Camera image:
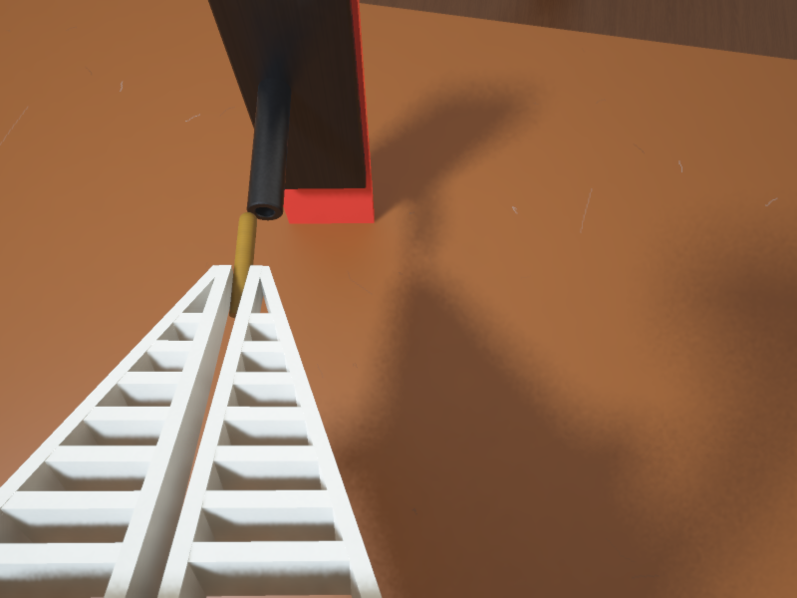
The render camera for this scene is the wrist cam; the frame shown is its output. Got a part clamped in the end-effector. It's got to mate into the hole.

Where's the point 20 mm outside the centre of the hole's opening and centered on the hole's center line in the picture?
(259, 280)

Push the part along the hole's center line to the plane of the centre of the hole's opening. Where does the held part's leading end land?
(249, 209)

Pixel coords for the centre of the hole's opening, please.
(264, 212)

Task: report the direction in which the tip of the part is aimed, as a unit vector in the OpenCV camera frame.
[-0.01, -0.93, 0.36]

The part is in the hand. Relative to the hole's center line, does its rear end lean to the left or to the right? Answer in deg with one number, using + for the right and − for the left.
-0.3

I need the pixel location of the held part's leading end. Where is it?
(248, 213)

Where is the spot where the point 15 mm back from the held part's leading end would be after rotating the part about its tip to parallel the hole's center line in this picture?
(244, 264)

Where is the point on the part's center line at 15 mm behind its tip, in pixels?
(243, 265)

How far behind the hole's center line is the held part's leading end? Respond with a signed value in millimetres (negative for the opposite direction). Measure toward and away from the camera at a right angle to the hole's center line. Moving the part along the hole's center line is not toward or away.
-0.5

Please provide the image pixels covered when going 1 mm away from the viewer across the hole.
1.9

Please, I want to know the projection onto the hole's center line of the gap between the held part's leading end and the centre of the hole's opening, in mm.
1.2

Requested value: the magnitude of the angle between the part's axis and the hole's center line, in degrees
1.0
